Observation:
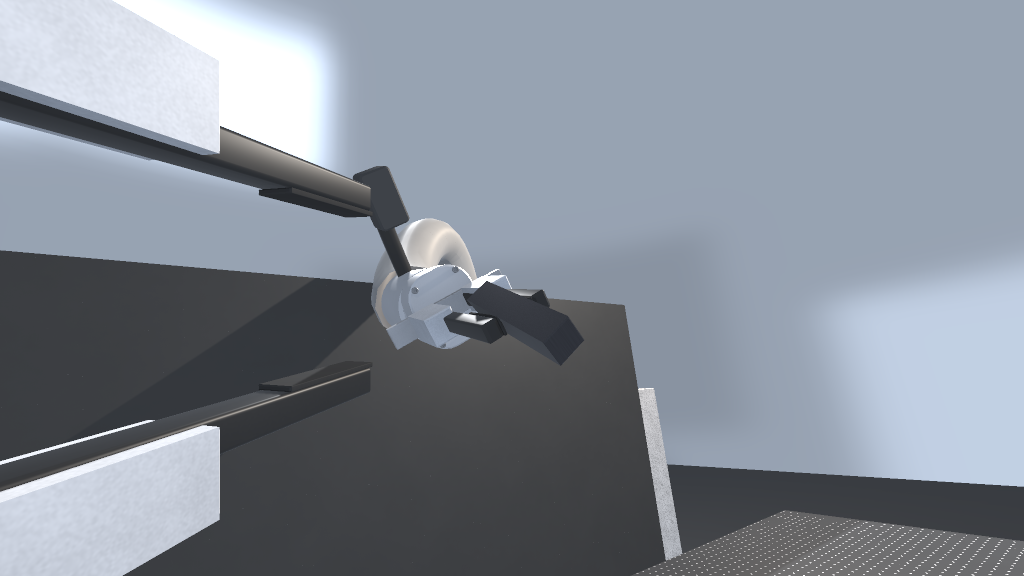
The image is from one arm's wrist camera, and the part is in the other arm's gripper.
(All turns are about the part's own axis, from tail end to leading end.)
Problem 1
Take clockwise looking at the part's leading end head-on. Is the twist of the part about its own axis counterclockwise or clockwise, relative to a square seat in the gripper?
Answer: Counterclockwise
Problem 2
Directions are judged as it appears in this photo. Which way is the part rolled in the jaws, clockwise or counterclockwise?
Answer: Counterclockwise
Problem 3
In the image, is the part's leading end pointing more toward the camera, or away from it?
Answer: Toward
